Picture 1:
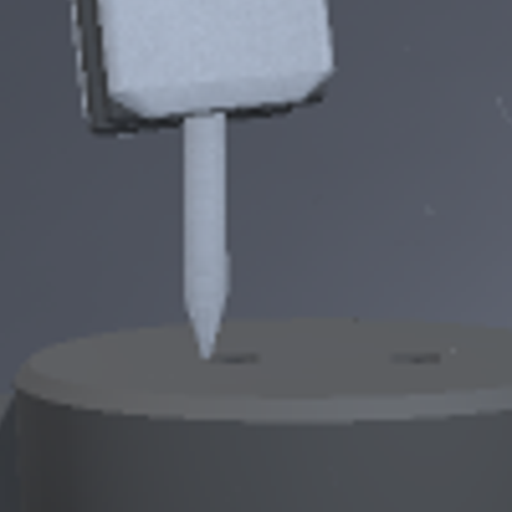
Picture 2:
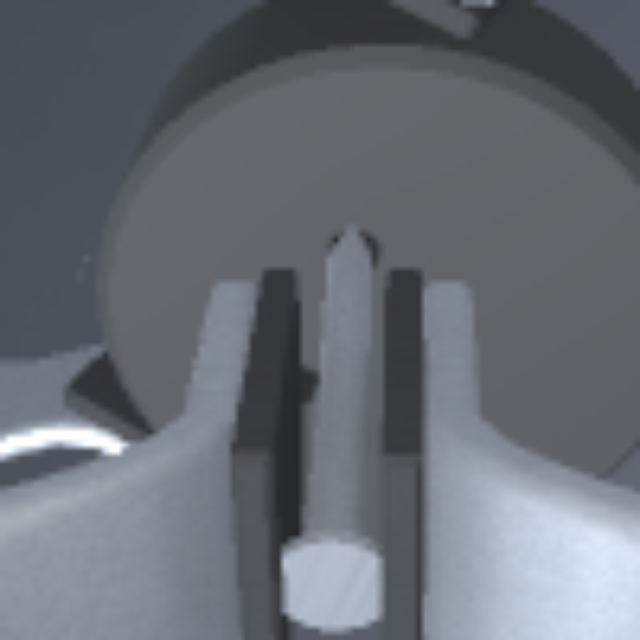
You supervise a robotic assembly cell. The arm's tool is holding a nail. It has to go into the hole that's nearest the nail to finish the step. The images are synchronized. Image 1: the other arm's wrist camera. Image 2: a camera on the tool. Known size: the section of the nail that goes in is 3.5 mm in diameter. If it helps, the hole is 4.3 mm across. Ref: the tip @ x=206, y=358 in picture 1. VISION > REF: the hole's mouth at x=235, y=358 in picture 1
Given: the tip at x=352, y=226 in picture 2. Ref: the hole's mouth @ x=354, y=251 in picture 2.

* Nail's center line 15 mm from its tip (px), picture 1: x=204, y=176
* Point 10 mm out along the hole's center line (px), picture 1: x=233, y=238
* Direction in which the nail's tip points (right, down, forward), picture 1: [0.00, 0.99, 0.17]
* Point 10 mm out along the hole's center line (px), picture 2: x=344, y=321
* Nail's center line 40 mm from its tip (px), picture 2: x=333, y=582
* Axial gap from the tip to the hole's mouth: 0.2 mm
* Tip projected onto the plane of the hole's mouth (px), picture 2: x=352, y=225
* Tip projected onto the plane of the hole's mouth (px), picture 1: x=206, y=360

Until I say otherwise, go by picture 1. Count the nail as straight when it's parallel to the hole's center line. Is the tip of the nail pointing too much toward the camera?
Yes

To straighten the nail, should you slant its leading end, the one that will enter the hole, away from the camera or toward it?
away

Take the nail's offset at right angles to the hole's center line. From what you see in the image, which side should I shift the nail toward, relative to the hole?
The right

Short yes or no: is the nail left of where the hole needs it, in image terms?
Yes
